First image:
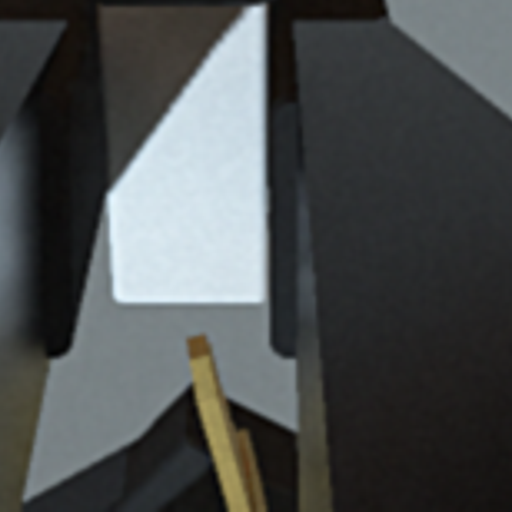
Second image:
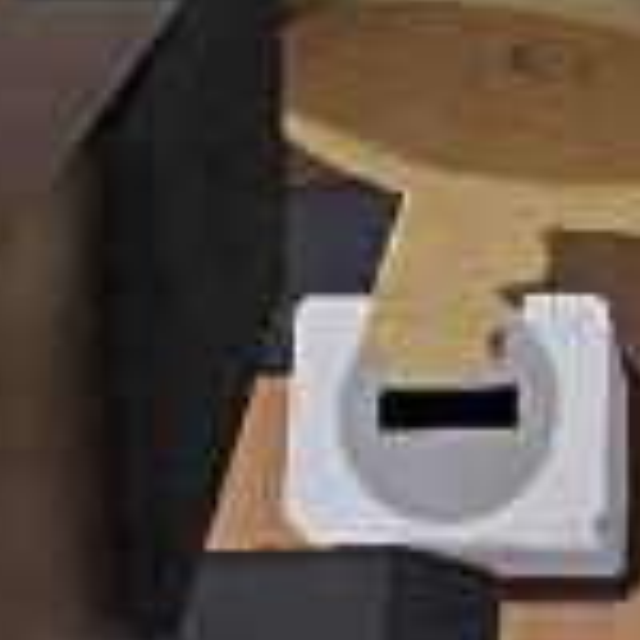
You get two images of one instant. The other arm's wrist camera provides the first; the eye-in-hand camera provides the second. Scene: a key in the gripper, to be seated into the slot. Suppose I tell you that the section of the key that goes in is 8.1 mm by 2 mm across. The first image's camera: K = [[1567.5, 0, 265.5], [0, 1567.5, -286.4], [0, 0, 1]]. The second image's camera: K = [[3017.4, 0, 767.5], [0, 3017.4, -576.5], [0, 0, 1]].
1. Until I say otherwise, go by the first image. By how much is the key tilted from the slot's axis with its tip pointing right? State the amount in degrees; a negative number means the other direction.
-8
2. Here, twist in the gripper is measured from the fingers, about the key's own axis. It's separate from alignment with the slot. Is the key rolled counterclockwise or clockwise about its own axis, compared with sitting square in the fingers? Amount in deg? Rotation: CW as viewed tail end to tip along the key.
Clockwise, 9°
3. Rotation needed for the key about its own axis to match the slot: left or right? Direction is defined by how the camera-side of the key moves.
Left
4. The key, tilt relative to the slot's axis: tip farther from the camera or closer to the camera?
Closer
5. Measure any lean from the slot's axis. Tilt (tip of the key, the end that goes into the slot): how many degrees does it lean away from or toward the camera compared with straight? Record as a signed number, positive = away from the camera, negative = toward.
-12°
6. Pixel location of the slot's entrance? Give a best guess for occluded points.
(195, 221)
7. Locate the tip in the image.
(197, 346)
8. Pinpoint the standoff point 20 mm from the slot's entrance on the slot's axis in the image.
(198, 375)
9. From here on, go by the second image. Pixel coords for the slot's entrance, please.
(448, 408)
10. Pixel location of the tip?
(424, 367)
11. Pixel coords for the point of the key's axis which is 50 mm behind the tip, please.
(551, 40)
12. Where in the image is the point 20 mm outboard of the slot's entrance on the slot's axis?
(416, 354)
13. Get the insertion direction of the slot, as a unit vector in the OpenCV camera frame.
[0.00, 0.45, 0.90]
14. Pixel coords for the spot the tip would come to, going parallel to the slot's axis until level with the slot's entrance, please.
(449, 409)
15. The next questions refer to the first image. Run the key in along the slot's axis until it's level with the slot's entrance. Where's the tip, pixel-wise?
(194, 221)
